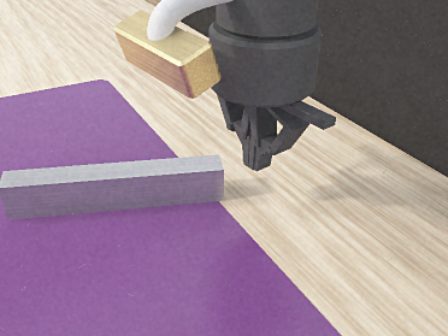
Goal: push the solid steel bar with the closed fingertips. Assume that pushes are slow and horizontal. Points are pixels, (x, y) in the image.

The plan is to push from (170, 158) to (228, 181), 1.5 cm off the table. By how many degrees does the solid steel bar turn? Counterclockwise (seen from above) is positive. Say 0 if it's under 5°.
-17
